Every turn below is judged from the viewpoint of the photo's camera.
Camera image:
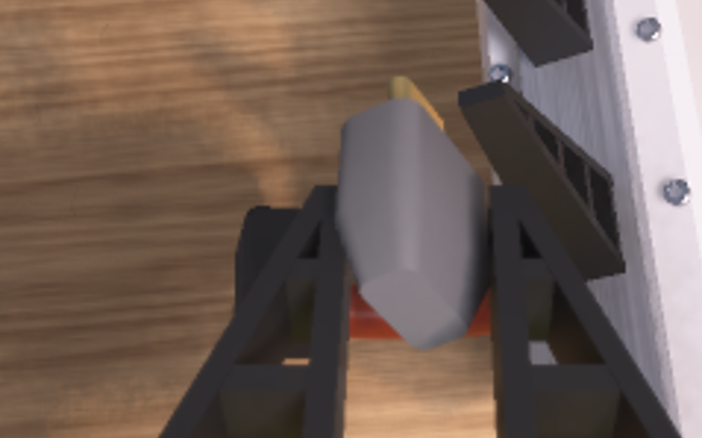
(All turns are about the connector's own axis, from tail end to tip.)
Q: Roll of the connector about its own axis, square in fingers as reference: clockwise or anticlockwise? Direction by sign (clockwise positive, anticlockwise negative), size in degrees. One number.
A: -30
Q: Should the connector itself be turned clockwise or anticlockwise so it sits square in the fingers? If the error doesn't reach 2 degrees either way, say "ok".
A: Clockwise
